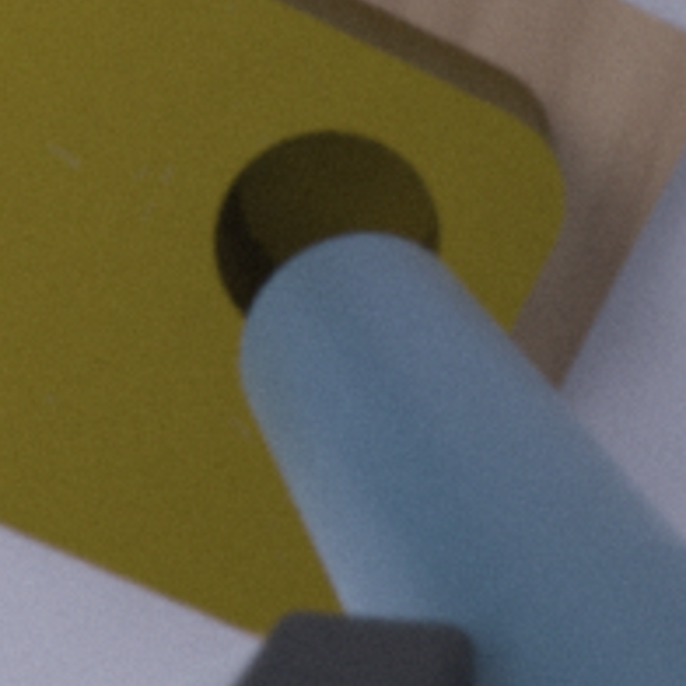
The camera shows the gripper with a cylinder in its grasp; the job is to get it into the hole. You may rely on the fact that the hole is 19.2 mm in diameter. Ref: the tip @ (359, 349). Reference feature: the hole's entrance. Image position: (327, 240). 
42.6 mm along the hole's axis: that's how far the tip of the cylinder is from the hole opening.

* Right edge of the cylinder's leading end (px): (473, 336)
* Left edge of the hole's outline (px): (212, 244)
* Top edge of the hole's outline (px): (326, 130)
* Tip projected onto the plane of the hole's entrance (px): (379, 219)

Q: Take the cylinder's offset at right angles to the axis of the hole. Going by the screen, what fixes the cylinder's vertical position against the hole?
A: Bring it lower

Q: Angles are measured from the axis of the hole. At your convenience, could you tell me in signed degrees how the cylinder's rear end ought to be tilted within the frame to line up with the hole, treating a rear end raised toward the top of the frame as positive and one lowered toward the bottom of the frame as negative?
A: +2°

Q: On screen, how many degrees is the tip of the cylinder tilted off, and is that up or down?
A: 2°, up

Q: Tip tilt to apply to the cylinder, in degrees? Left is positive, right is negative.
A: -13°

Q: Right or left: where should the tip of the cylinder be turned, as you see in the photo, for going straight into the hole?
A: right
